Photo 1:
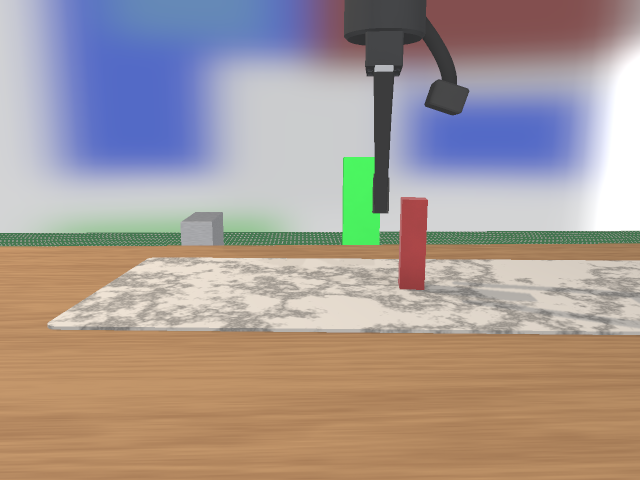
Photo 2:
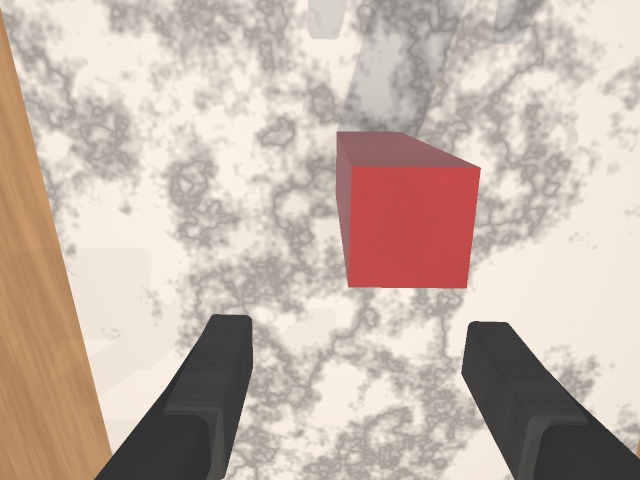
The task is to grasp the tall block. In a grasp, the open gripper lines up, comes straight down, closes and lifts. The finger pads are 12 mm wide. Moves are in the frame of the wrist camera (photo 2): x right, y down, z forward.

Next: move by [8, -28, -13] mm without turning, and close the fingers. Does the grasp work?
Yes

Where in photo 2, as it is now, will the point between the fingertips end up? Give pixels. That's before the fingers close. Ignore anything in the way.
[404, 222]
